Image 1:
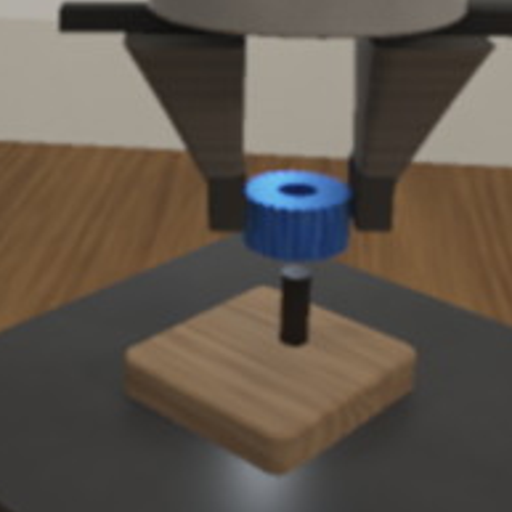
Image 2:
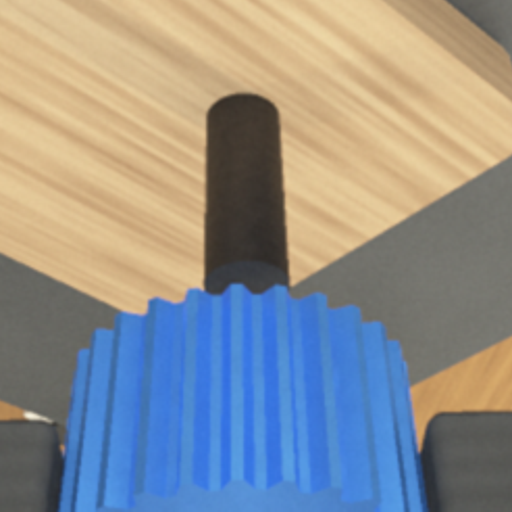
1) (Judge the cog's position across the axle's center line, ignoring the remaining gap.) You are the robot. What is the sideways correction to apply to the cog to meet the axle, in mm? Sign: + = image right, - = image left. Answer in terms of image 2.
+1 mm
